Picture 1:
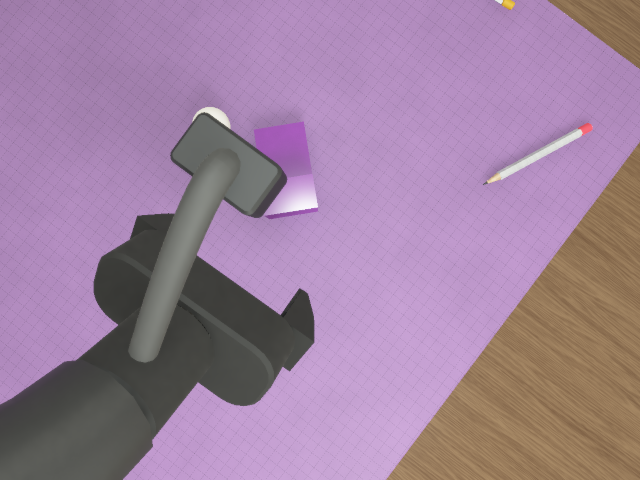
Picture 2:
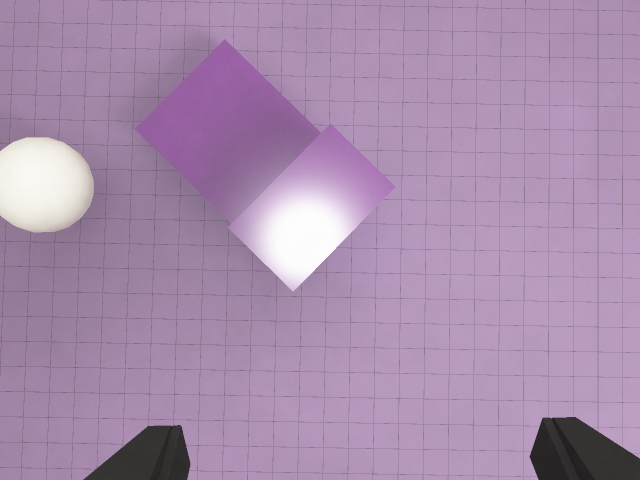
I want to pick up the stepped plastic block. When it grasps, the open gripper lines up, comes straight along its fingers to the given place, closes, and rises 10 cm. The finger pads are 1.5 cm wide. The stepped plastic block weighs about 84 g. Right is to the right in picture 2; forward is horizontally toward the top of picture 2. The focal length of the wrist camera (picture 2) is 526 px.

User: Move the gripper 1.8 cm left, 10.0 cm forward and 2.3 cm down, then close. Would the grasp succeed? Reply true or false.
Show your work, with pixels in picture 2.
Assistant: Open fingertips: [149, 77] and [439, 72]
Their height above the table: 5.5 cm
Way in: clear.
Between the pads: nothing. They close 2.0 cm to the side of it.
Answer: false

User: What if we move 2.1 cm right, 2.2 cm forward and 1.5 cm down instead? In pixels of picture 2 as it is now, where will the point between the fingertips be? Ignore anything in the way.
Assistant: [432, 341]

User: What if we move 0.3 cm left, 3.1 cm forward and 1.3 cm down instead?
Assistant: [346, 310]
